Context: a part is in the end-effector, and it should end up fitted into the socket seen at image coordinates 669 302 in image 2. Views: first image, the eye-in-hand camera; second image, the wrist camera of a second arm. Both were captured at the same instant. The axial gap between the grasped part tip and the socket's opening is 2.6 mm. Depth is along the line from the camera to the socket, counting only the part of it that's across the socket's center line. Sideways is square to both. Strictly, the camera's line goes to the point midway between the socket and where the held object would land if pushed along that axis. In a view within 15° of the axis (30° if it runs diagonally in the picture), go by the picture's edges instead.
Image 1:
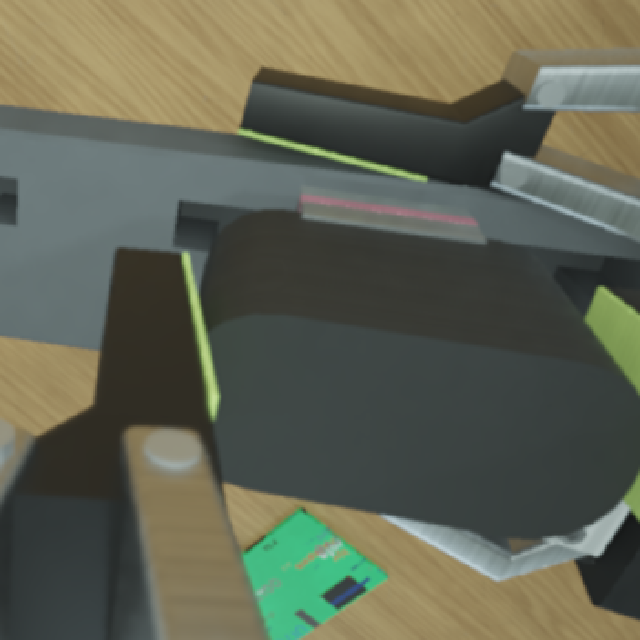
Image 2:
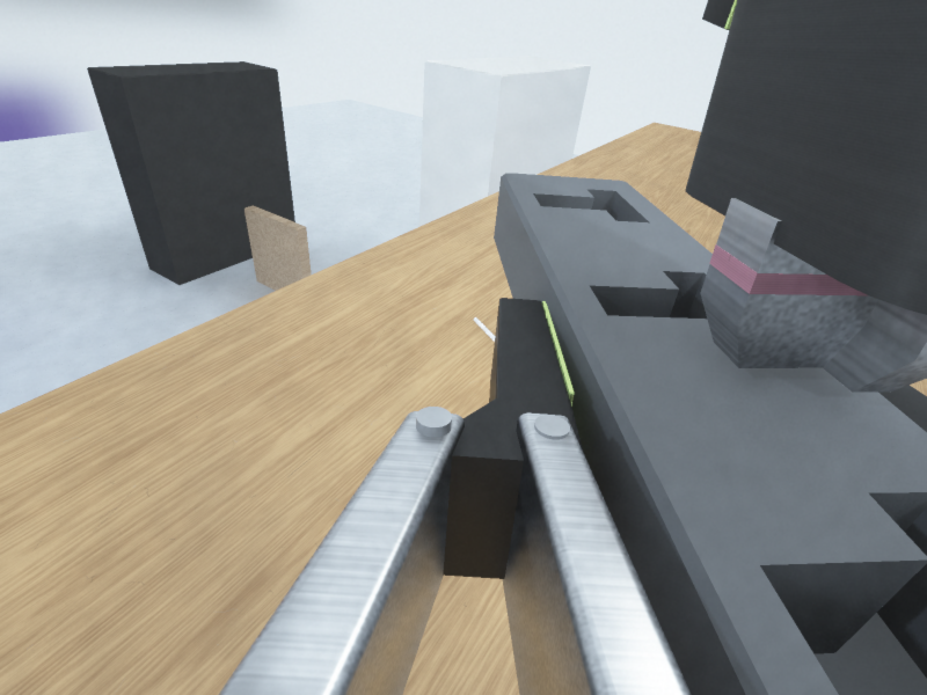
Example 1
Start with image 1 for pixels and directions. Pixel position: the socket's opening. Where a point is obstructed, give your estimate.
(242, 279)
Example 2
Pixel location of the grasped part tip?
(360, 254)
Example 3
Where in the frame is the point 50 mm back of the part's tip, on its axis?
(390, 388)
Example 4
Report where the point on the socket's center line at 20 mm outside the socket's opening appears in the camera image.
(241, 321)
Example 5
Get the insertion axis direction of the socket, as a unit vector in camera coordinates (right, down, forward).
[0.13, -0.44, 0.89]
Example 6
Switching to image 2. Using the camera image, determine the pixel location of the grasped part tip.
(784, 354)
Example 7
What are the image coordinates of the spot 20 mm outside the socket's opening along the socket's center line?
(703, 205)
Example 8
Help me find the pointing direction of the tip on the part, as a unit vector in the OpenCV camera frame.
[-0.06, 0.85, 0.52]
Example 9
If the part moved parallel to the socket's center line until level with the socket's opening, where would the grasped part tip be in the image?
(777, 367)
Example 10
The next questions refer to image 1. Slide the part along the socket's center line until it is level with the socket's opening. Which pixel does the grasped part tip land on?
(358, 249)
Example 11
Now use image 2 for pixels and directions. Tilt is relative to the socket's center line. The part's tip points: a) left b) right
b
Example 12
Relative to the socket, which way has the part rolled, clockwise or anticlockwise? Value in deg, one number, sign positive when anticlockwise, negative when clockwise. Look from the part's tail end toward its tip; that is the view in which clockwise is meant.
0
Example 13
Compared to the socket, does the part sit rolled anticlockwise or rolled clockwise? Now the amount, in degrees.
0 deg
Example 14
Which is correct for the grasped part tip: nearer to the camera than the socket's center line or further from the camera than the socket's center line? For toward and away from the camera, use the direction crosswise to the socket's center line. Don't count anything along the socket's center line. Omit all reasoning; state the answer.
nearer
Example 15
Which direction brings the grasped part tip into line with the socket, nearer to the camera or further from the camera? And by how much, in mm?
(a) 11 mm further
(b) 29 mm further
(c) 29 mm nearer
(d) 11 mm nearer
a
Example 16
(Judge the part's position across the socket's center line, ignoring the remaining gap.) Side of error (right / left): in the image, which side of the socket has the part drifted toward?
Right
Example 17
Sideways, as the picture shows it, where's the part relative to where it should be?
Too far right
